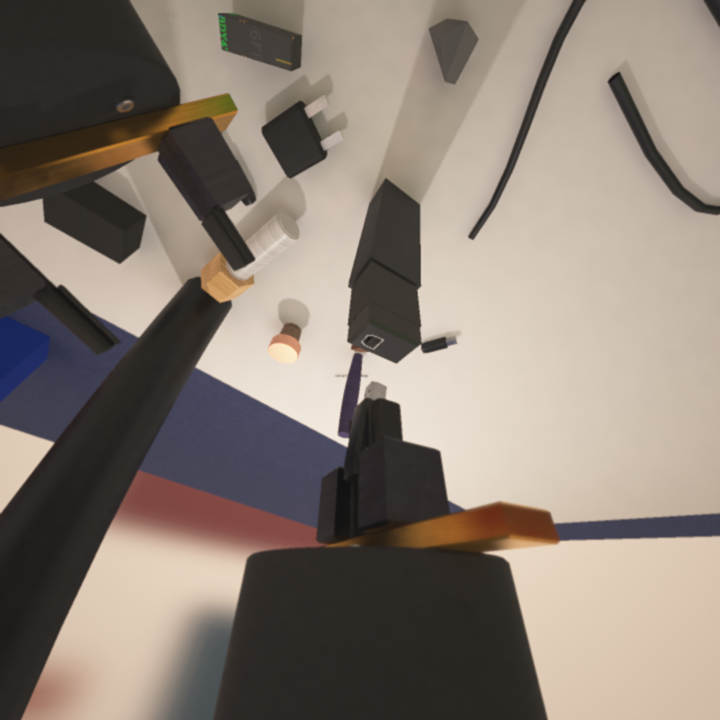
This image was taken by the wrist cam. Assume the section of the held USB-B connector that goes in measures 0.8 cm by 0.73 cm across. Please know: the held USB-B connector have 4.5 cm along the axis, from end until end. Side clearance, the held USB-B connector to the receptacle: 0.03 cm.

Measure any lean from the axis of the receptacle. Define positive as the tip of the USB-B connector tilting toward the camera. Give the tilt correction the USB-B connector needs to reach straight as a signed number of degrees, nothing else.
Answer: 9

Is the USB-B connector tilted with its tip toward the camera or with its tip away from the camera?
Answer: It's tilted 9° with its tip away from the camera.

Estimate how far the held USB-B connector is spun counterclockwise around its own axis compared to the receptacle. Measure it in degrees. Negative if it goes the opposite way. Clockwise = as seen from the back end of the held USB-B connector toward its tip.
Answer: 3

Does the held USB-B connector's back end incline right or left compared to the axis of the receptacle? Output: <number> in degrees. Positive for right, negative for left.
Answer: -5

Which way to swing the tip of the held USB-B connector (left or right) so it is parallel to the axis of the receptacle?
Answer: left
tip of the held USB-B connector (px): [375, 387]
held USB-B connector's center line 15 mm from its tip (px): [371, 413]
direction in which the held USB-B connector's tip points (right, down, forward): [0.14, -0.67, 0.73]
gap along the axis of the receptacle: 27 mm
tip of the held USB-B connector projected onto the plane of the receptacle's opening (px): [376, 342]
